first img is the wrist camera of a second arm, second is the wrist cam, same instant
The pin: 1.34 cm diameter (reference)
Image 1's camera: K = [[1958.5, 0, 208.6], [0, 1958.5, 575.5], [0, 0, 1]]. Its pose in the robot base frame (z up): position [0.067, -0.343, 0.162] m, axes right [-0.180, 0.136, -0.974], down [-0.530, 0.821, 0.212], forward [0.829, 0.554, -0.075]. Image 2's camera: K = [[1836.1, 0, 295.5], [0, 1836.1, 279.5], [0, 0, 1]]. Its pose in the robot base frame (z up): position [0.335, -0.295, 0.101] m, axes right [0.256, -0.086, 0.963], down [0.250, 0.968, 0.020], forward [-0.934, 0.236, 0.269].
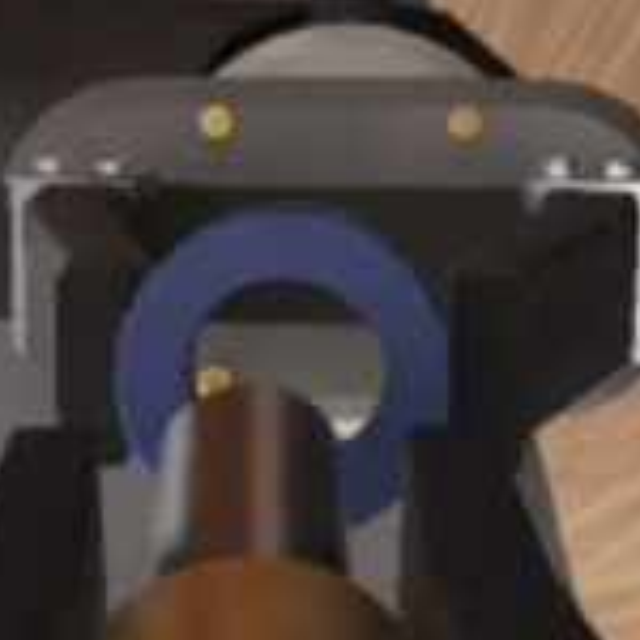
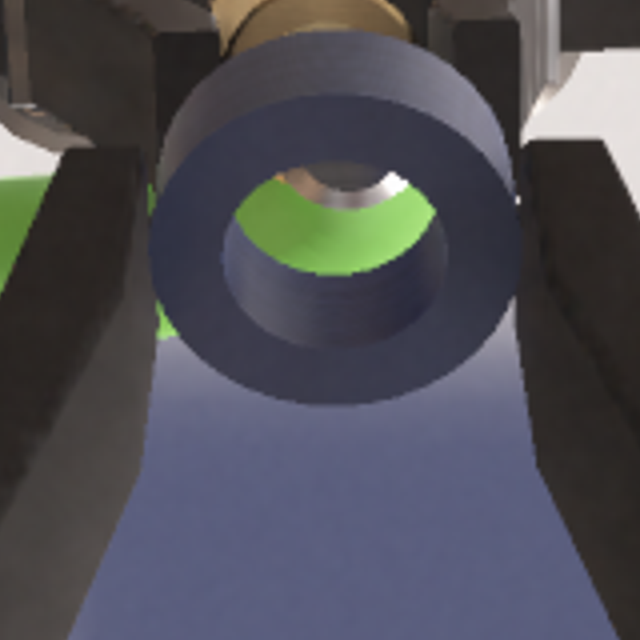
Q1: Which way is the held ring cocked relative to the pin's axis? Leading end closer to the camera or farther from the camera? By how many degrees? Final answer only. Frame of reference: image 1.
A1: closer, 20°
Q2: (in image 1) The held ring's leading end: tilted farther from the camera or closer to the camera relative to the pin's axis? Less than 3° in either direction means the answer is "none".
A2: closer
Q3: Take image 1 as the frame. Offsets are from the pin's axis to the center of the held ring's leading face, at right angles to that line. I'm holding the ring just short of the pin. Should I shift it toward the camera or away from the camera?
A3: I should shift it toward the camera.
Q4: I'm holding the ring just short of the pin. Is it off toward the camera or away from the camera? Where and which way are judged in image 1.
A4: It's off away from the camera.
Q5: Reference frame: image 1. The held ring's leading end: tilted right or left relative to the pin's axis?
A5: left
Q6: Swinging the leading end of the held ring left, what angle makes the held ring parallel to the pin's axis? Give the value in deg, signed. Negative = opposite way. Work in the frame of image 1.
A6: -4
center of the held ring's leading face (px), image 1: (282, 380)
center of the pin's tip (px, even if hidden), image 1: (251, 450)
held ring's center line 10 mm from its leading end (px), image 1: (290, 363)
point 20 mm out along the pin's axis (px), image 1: (250, 325)
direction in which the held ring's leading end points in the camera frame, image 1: [-0.10, 0.24, -0.96]
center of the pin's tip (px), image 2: (350, 136)
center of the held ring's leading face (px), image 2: (334, 186)
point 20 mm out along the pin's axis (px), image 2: (375, 182)
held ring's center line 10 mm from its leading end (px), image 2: (335, 258)
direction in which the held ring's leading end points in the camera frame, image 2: [0.01, -0.56, 0.83]
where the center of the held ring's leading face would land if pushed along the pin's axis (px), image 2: (320, 155)
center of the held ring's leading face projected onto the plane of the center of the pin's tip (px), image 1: (285, 467)
